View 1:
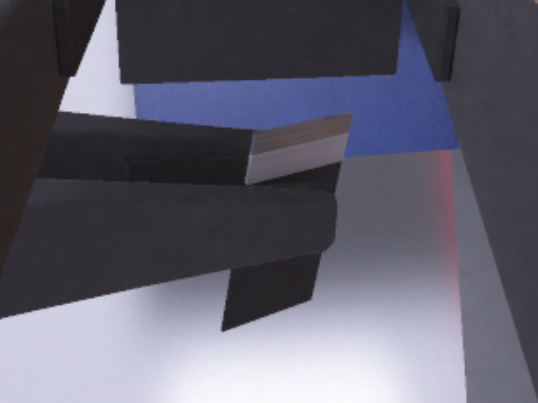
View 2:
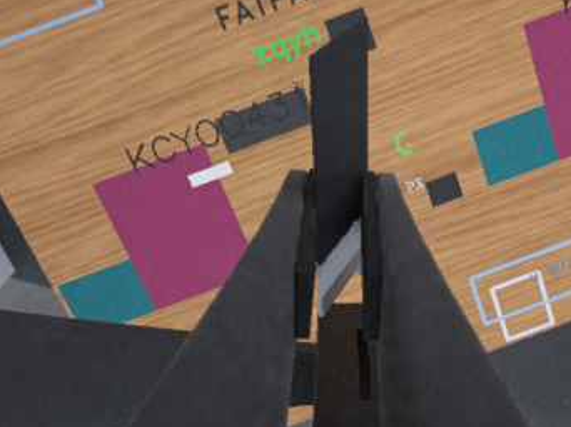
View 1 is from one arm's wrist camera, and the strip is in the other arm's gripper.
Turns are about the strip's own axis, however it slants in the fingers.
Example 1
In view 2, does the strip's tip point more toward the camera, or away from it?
away

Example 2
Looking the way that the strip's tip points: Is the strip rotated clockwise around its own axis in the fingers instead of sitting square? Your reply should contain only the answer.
yes

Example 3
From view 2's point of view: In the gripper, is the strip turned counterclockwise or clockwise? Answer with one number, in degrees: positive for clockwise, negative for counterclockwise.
23

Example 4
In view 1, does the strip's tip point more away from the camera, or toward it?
toward

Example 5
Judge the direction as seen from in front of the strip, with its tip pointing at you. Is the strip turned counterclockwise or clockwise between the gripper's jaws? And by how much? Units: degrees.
23 degrees counterclockwise

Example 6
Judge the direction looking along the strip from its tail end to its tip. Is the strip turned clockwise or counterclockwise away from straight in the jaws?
clockwise
